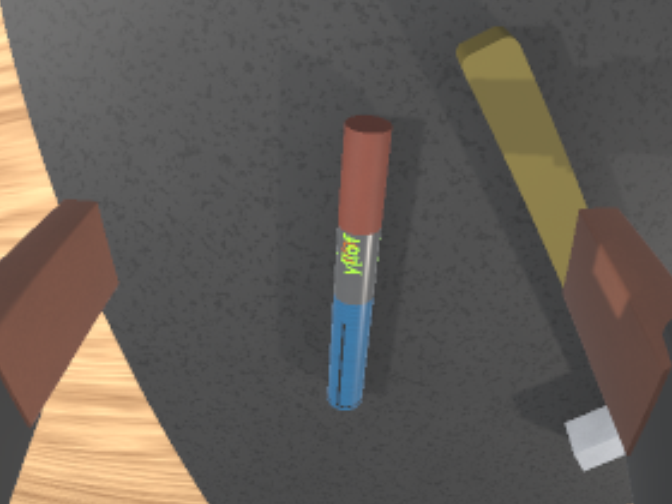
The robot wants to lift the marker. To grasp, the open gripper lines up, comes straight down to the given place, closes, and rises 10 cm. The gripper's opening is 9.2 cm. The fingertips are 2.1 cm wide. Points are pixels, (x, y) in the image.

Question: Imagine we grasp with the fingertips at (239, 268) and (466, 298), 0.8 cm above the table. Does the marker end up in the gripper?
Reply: Yes.
